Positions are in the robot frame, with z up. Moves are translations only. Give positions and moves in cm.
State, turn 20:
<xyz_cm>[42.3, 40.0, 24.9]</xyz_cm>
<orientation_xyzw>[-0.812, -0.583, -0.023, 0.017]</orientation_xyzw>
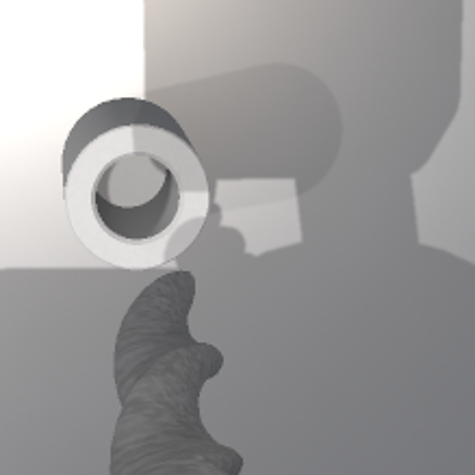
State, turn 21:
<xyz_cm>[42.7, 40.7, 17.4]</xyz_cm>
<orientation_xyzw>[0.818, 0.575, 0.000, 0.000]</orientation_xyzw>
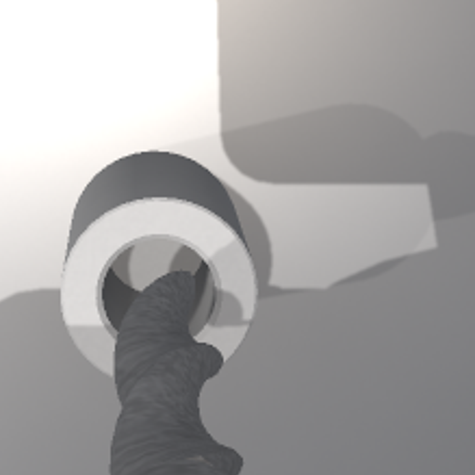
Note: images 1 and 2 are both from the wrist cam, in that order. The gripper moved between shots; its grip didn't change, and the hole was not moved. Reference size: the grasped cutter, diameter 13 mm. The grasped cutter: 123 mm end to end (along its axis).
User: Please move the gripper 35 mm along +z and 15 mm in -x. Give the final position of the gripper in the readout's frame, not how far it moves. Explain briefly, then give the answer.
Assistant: Now at [42.7, 40.7, 17.4]
Move by [-1.5, 0.0, 3.5]
x: 42.7 - 1.5 = 41.2
y: 40.7 + 0.0 = 40.7
z: 17.4 + 3.5 = 20.9
Answer: [41.2, 40.7, 20.9]
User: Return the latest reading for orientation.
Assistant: [0.818, 0.575, 0.000, 0.000]
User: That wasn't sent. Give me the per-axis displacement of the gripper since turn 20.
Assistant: [0.4, 0.7, -7.5]
